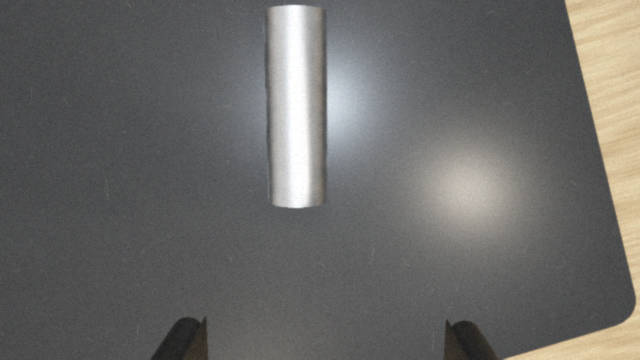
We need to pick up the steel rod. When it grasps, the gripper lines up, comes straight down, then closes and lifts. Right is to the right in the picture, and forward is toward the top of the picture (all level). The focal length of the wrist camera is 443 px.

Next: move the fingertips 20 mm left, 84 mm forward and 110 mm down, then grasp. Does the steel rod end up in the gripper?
Yes.

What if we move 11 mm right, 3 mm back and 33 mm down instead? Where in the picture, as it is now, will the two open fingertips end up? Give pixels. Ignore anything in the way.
(251, 308) and (448, 311)

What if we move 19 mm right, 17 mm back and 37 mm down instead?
(271, 331) and (462, 334)

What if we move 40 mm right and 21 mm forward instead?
(315, 289) and (559, 292)

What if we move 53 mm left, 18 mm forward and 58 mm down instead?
(131, 244) and (308, 245)

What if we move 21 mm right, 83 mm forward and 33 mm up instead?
(239, 119) and (571, 121)

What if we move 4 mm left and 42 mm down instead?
(221, 293) and (411, 295)

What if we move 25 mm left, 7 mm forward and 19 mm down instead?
(157, 302) and (370, 304)

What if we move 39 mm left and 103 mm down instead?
(188, 249) and (334, 251)
